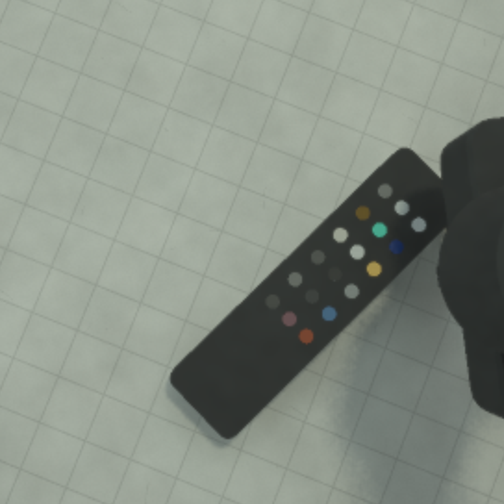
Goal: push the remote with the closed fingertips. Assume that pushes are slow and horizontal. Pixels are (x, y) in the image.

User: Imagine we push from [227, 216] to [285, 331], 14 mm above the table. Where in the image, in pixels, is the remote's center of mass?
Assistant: [315, 291]

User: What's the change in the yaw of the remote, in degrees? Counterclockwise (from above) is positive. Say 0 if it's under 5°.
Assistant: 23
